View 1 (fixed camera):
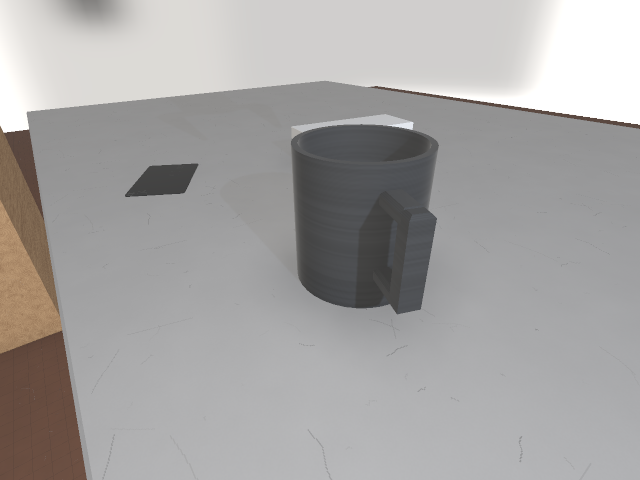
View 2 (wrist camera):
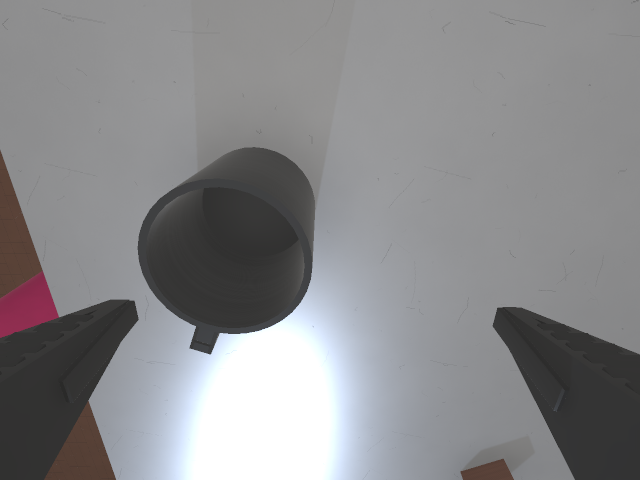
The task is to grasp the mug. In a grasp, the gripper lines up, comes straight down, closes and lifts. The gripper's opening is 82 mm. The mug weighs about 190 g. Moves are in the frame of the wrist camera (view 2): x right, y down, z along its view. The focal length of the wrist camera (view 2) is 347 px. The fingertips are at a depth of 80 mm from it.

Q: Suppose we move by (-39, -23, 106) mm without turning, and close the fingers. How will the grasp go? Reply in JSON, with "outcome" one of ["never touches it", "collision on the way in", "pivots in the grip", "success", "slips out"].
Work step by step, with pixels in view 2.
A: Open fingertips: (168, 227) and (322, 230)
Their height above the table: 43 mm
Way in: clear.
The fingers overlap it by 38 mm from their tips.
Width at the pads: 74 mm
Once gripped, the pads press on it head-on.
Weight: about 190 g
Center of mass: (243, 234), 7 mm horizontally from the middle of where it's gripped
The pads can hold that.
Answer: {"outcome": "success"}
